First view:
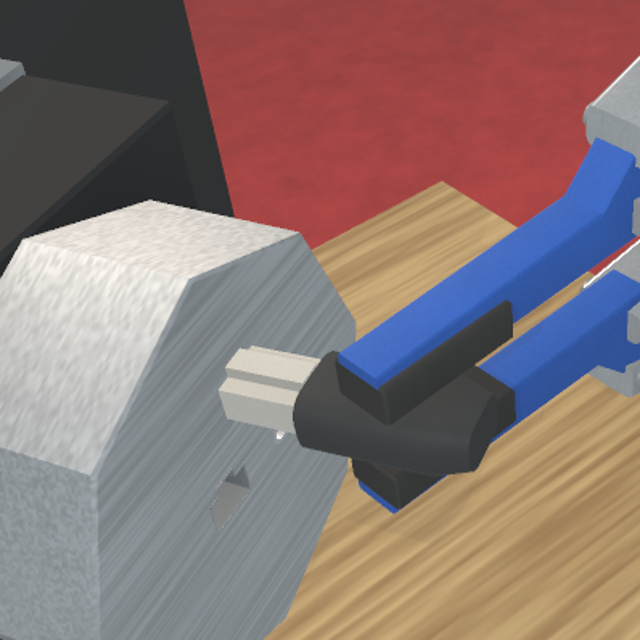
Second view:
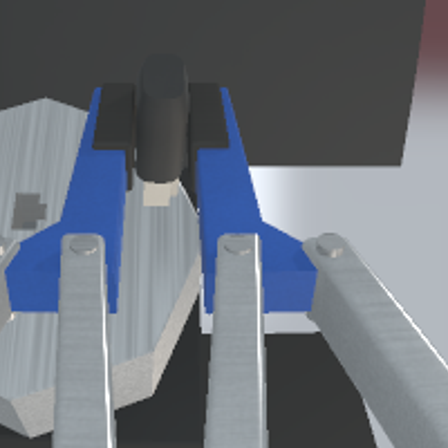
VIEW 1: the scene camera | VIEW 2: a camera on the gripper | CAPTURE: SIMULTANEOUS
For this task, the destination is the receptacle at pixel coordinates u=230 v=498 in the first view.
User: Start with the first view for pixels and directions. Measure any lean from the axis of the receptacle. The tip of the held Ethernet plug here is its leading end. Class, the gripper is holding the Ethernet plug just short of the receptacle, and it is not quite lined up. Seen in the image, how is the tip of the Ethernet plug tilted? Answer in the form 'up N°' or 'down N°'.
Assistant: down 3°

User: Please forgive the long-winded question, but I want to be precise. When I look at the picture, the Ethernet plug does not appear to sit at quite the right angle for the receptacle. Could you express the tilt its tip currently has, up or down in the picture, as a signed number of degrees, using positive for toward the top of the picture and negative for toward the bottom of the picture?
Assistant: -3°

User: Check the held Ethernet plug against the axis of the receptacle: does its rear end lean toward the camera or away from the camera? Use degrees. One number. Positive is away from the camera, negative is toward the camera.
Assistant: 0

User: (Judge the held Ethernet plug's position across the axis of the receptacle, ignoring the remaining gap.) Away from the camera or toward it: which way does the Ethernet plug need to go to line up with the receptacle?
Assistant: away

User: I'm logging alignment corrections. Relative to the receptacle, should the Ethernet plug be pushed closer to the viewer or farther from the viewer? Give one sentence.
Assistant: It should be pushed farther from the viewer.
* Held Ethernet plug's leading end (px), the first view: (238, 381)
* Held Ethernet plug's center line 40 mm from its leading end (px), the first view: (455, 427)
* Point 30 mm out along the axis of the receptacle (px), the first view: (368, 540)
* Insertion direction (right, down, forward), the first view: [-0.92, -0.22, 0.34]
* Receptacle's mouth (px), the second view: (25, 211)
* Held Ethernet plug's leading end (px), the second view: (156, 187)
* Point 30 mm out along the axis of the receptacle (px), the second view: (10, 144)
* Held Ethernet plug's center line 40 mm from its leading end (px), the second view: (162, 89)
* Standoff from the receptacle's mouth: 1.05 cm
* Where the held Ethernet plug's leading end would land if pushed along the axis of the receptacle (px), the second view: (155, 209)
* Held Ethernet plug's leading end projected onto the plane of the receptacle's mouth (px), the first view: (186, 367)

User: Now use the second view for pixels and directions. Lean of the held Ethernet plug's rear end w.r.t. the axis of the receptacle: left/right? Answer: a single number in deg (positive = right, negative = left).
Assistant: 1
